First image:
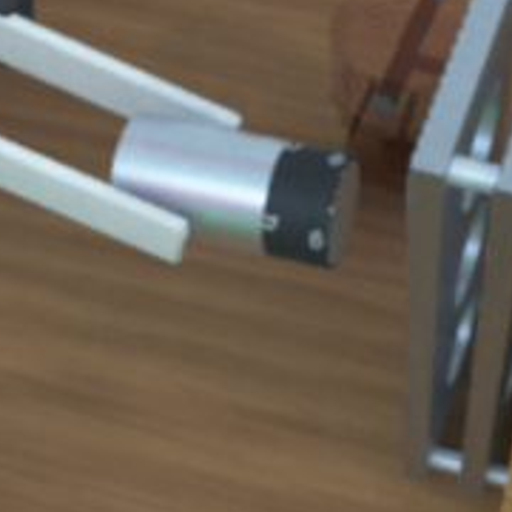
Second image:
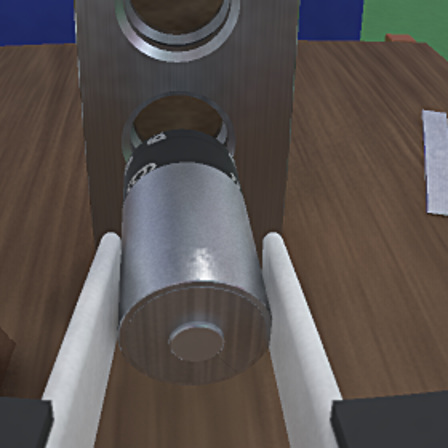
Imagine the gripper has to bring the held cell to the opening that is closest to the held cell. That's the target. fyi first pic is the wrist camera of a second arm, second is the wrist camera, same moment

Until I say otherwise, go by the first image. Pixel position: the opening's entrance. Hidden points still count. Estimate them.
(444, 245)

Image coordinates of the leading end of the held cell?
(343, 212)

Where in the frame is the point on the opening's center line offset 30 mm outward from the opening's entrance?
(316, 212)

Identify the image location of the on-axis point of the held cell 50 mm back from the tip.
(133, 168)

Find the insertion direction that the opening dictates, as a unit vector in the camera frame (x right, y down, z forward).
[0.95, 0.26, -0.17]

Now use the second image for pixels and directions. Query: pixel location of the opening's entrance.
(178, 143)

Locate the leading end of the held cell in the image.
(180, 178)

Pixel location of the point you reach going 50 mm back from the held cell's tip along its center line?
(196, 339)

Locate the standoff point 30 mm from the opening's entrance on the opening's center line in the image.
(180, 205)

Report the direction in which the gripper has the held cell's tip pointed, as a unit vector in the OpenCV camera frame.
[-0.07, -0.49, 0.87]

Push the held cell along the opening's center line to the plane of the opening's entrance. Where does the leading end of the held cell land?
(179, 133)

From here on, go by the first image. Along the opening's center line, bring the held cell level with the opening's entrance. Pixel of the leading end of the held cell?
(445, 238)

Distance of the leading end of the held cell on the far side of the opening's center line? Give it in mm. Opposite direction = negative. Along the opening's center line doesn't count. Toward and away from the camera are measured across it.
-2.8

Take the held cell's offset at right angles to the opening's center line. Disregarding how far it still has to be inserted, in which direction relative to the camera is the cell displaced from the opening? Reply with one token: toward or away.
toward

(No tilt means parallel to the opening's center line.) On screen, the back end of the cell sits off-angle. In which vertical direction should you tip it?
Up

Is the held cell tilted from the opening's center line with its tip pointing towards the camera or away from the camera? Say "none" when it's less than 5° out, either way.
none

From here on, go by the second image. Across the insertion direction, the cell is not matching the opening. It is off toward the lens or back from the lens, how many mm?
Toward the lens, 3.2 mm.
